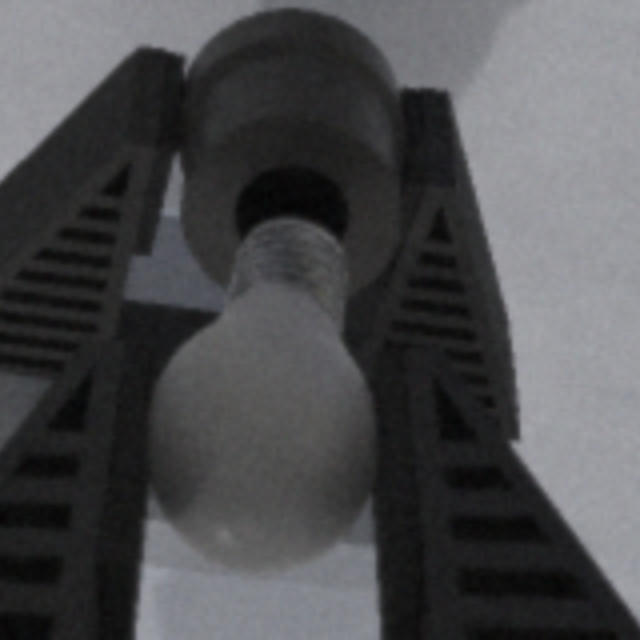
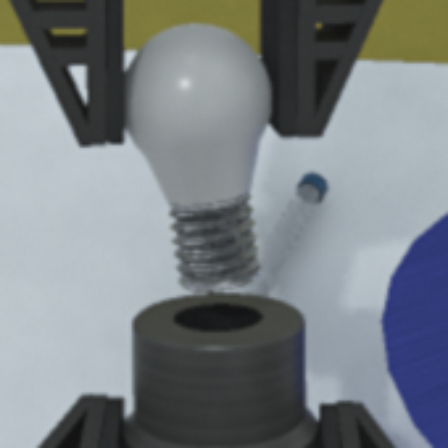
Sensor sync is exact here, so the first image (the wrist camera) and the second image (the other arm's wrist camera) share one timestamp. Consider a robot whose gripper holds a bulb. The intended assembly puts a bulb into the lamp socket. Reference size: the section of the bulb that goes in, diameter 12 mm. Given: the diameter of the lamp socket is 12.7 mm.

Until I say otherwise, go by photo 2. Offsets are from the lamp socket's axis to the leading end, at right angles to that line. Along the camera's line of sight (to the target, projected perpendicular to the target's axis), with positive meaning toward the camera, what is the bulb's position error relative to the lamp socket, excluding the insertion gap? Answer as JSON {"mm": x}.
{"mm": 1.8}
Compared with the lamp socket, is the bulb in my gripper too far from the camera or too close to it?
It's too close to the camera.
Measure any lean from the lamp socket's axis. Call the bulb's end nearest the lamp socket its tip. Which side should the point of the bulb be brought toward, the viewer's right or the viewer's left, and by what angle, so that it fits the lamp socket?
The viewer's left, 7°
